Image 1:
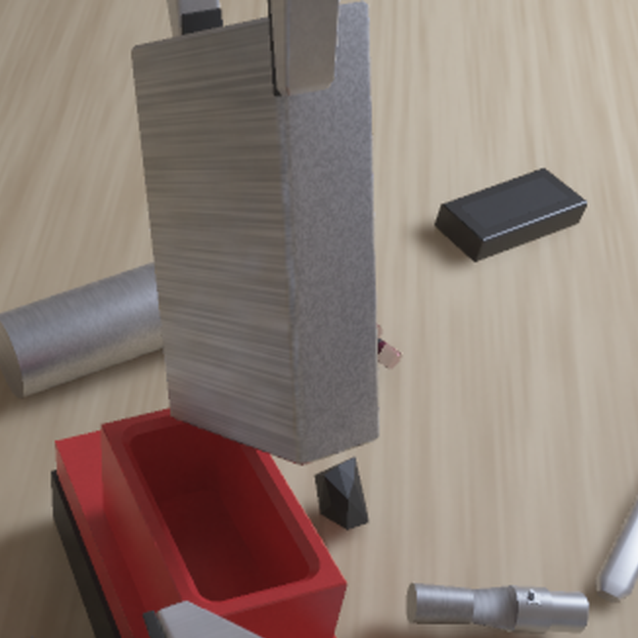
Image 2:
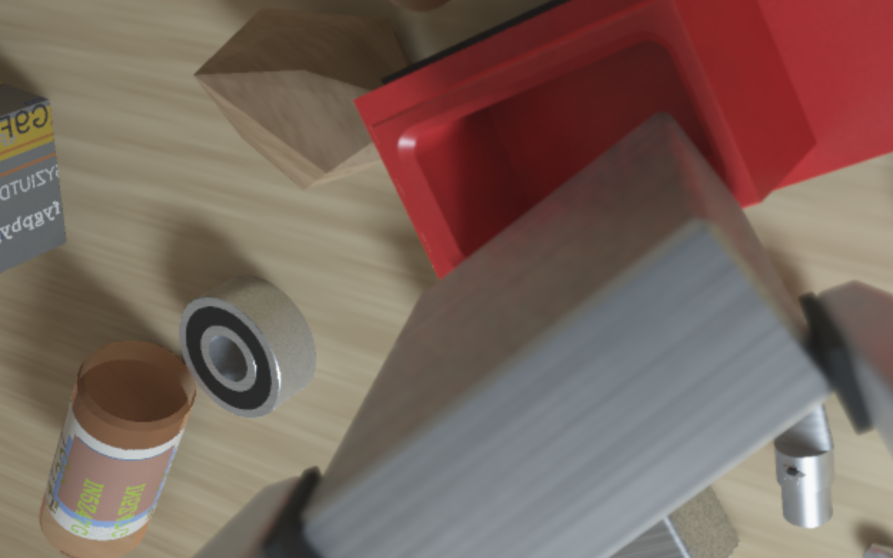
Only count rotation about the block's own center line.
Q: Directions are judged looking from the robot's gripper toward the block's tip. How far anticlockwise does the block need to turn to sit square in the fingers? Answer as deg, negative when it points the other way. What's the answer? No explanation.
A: -18

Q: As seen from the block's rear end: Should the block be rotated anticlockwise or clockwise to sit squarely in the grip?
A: clockwise

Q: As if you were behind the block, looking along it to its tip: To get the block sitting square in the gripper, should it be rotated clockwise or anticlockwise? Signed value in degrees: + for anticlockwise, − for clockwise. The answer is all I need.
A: -18

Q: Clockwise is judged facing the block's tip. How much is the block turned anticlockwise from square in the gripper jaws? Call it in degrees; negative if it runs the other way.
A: -18
